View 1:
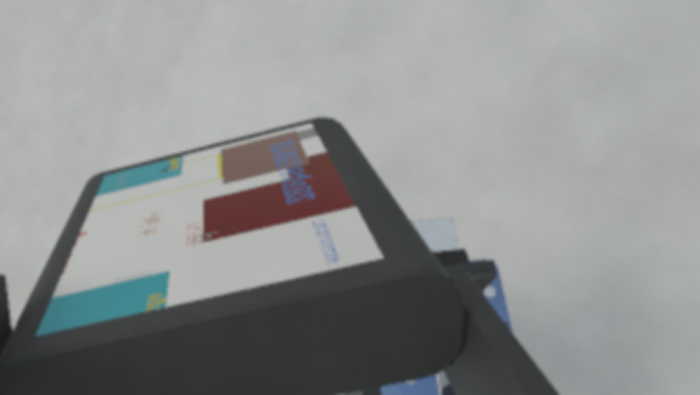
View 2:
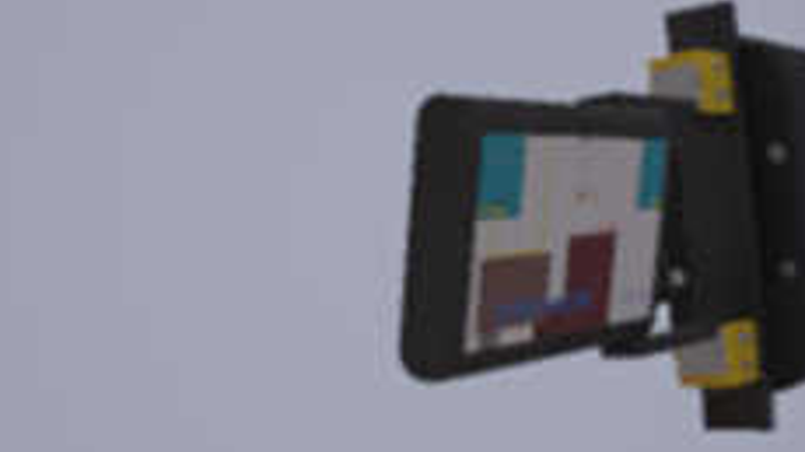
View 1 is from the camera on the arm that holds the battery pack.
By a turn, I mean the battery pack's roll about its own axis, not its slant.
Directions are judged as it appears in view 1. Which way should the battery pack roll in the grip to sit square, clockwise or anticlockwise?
Clockwise

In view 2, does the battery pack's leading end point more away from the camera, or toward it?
Toward

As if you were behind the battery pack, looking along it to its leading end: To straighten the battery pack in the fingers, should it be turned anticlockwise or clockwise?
Clockwise

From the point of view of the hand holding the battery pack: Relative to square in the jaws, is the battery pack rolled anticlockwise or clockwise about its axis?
Anticlockwise
